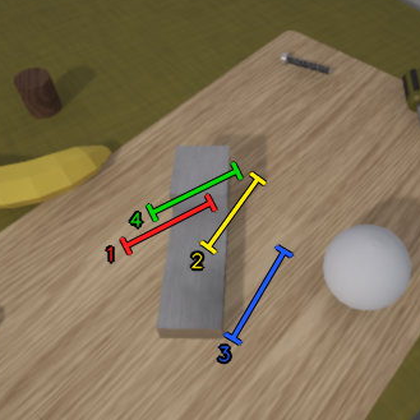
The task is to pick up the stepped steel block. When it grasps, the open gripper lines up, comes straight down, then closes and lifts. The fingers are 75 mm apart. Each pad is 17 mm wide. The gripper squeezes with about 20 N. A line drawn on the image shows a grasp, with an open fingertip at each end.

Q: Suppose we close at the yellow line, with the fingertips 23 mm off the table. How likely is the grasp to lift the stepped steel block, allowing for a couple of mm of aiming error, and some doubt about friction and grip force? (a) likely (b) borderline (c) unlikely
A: c
